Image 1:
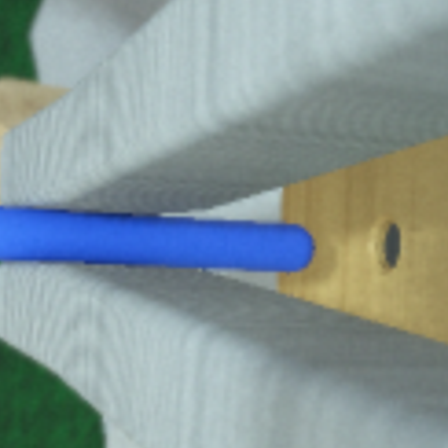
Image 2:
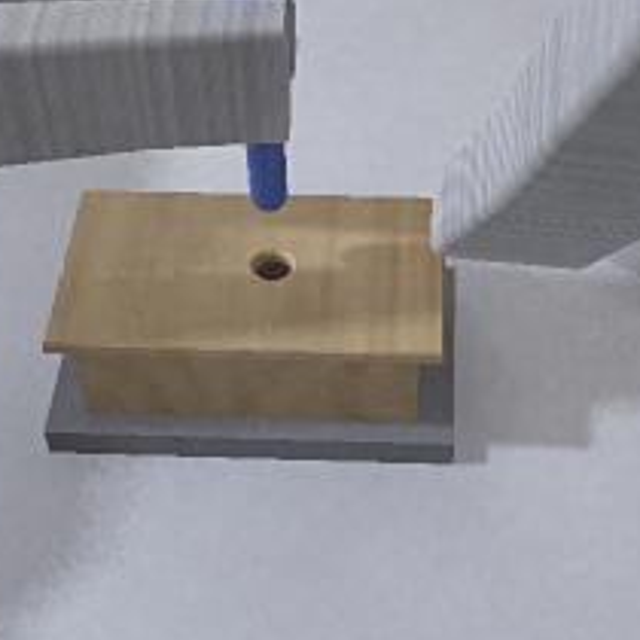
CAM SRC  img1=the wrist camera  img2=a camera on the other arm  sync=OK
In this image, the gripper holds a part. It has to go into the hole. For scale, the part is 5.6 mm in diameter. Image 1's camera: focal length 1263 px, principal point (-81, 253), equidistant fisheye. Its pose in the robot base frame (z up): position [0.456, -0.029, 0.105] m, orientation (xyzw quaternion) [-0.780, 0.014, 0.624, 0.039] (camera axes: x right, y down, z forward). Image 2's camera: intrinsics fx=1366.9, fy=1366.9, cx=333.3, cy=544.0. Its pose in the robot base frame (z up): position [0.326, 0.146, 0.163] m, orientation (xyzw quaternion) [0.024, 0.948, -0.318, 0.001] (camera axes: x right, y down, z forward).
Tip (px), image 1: (311, 249)
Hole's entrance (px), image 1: (384, 244)
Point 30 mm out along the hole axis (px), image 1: (152, 232)
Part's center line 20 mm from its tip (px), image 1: (151, 240)
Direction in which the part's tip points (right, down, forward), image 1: [0.98, 0.04, 0.22]
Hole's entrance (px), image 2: (272, 264)
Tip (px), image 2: (269, 207)
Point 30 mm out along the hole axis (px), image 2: (261, 95)
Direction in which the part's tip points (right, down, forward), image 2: [0.02, 0.60, 0.80]
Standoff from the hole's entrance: 10.1 mm
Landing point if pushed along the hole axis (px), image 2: (273, 260)
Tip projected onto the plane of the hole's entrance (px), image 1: (383, 253)
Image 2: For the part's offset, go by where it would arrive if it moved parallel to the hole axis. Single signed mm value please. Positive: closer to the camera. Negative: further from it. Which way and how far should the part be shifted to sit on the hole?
1.0
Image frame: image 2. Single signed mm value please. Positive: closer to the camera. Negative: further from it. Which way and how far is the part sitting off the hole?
-1.0
